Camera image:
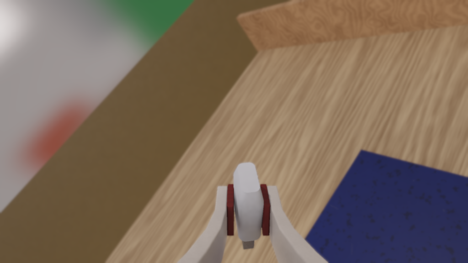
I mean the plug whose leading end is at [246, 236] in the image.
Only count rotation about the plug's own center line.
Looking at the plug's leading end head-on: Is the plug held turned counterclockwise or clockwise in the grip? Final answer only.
Clockwise

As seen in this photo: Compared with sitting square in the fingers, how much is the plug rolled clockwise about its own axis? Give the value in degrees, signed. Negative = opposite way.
-7.7

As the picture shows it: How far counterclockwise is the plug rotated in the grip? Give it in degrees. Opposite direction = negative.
7.7
